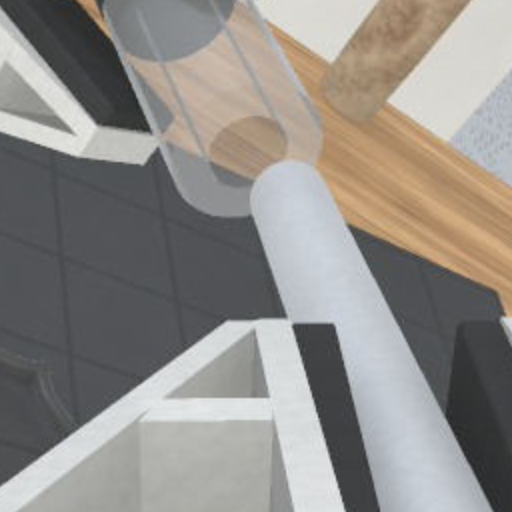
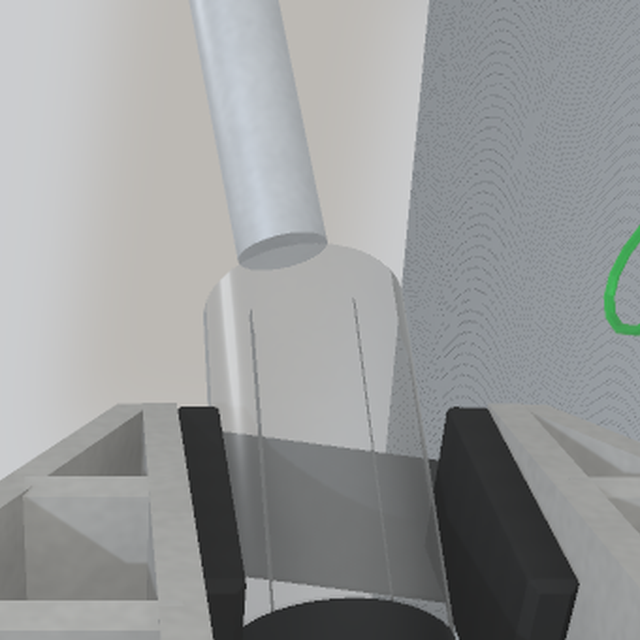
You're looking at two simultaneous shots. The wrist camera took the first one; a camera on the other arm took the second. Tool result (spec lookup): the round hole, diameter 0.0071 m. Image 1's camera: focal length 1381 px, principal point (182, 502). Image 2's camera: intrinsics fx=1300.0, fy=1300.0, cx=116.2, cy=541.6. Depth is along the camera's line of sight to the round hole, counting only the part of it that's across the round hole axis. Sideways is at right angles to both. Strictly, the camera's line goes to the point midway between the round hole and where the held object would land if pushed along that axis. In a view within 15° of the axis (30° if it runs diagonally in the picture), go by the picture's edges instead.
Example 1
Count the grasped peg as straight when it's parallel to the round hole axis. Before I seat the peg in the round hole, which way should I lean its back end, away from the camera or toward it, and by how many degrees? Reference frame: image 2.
Away from the camera, by 22 degrees.
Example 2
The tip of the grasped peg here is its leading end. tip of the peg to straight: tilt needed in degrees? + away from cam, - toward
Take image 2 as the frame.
-22°
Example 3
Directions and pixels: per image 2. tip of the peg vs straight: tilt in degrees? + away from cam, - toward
+22°
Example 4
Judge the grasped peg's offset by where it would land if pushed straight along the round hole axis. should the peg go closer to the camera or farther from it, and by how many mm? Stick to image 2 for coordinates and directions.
closer to the camera, 1.1 mm
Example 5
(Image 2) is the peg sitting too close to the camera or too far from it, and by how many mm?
too far from the camera, 1.1 mm
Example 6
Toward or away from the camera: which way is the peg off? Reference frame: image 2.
Away from the camera
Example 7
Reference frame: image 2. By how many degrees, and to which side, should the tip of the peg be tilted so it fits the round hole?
5° to the left
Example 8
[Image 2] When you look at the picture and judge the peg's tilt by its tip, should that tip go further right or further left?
The tip should go further left.
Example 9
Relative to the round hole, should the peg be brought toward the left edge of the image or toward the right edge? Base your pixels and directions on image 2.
It should be brought toward the right edge.
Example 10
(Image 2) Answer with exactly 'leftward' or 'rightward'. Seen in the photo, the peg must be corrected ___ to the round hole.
rightward
